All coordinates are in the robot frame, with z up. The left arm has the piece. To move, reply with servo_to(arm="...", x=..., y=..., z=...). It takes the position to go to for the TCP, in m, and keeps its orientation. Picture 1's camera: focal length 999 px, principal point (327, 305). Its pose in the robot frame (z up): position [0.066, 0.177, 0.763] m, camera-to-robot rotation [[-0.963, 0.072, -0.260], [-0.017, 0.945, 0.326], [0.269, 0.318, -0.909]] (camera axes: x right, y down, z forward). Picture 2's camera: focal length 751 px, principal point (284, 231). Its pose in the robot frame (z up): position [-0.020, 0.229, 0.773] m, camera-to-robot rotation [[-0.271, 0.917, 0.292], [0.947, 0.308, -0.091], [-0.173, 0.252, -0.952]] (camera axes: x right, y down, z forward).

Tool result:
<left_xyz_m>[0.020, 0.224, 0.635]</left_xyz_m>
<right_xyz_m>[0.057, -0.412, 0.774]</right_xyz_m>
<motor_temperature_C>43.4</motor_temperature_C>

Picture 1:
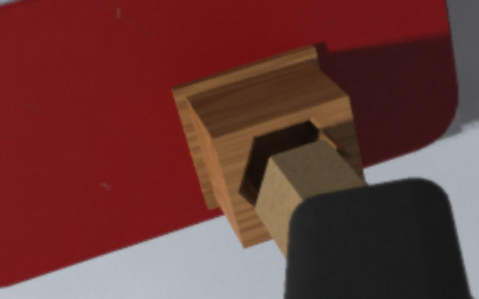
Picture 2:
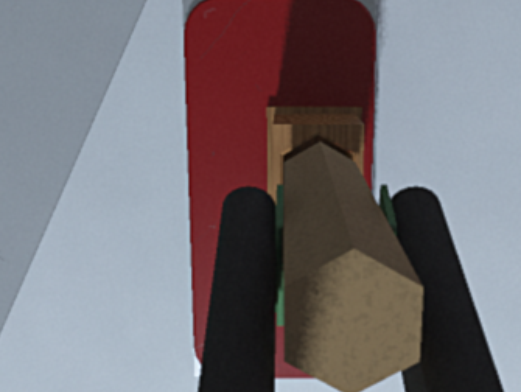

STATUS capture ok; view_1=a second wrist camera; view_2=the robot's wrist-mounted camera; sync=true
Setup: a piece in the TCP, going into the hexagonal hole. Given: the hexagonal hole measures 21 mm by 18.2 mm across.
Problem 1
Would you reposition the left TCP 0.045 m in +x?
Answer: servo_to(arm="left", x=0.065, y=0.224, z=0.635)
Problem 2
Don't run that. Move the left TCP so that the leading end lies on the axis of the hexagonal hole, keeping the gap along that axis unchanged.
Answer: servo_to(arm="left", x=0.020, y=0.224, z=0.635)
